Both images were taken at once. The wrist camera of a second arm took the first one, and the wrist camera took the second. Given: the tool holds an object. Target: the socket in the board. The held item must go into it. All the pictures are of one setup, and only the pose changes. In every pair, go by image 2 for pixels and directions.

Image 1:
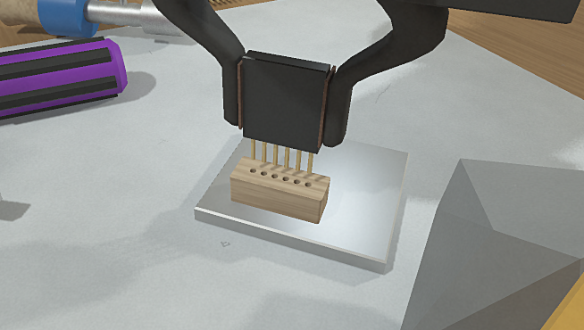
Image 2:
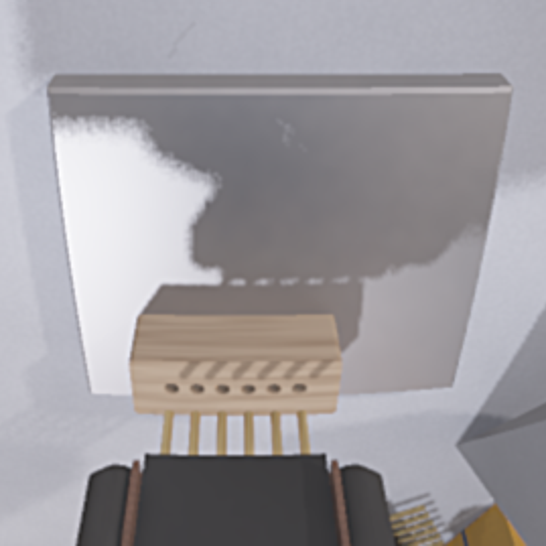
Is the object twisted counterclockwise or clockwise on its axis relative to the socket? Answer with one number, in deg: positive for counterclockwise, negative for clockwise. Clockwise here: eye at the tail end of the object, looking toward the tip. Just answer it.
0
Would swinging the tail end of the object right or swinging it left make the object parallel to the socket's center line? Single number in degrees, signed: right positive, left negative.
0
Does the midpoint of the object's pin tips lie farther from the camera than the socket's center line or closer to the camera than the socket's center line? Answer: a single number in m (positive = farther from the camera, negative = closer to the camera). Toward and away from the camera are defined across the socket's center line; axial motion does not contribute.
0.000
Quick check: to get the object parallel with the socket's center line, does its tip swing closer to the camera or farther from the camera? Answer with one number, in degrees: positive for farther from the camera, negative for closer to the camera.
0
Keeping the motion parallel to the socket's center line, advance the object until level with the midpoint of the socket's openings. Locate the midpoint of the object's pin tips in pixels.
(235, 390)

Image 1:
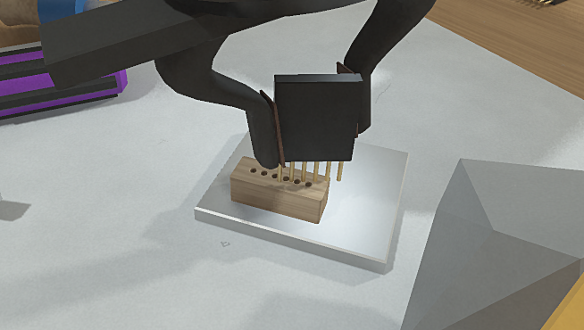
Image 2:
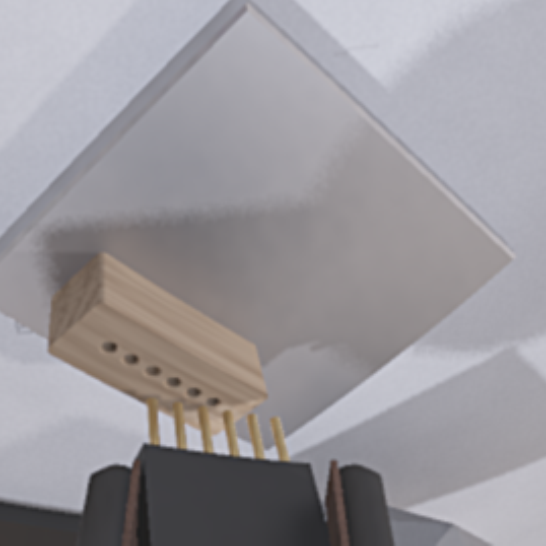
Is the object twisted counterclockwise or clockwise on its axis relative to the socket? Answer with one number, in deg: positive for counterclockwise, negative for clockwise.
+22
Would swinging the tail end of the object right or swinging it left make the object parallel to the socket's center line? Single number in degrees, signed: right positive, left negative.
+1
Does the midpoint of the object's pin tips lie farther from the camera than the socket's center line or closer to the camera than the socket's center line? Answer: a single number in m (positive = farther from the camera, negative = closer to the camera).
+0.006
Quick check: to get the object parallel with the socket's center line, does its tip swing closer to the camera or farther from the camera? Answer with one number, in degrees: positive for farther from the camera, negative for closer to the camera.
0
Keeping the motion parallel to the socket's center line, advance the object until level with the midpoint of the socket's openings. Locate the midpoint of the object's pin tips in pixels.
(213, 403)
